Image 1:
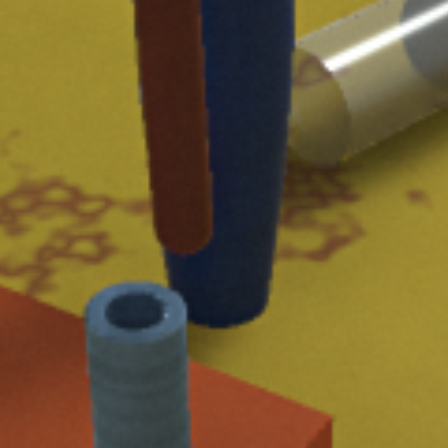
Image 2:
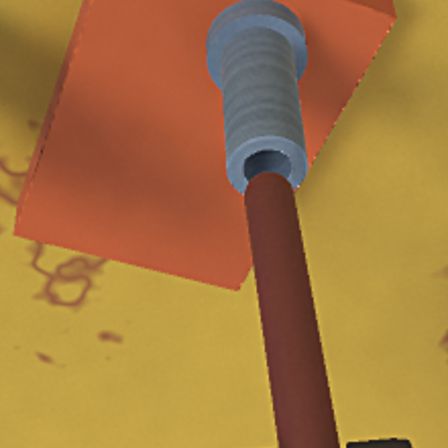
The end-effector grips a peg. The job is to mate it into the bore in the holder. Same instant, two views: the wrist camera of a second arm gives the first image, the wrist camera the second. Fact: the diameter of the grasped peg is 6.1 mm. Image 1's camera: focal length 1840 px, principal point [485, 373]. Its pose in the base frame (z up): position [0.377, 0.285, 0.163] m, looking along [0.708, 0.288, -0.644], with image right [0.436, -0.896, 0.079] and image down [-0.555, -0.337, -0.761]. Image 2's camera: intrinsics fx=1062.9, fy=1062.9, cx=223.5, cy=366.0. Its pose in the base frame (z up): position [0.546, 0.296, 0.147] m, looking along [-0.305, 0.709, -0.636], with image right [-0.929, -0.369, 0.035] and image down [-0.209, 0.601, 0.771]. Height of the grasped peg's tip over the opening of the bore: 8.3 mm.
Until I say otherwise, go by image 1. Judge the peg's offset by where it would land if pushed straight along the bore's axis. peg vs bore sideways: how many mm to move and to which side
5.5 mm, left
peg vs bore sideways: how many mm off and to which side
5.5 mm, right
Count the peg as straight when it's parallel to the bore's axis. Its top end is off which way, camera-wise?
Toward the camera.
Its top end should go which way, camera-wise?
Away from the camera.
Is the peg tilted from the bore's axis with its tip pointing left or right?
right
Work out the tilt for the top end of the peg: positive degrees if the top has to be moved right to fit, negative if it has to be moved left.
+2°
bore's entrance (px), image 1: [135, 309]
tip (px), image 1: [185, 247]
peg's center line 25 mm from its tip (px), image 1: [170, 43]
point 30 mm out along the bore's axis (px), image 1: [121, 65]
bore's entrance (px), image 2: [267, 170]
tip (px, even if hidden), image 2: [266, 180]
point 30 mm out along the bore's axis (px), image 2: [283, 342]
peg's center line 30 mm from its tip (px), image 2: [297, 372]
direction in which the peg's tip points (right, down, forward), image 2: [-0.08, -0.78, 0.62]
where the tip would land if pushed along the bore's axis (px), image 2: [262, 137]
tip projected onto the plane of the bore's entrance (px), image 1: [187, 310]
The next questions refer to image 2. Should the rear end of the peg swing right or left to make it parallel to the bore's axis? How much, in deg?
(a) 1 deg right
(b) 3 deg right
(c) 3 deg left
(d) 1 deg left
c
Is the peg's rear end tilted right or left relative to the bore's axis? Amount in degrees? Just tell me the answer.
right, 3 deg
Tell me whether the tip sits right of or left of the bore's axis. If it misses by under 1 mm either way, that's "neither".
neither
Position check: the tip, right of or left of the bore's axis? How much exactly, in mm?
left, 0.2 mm
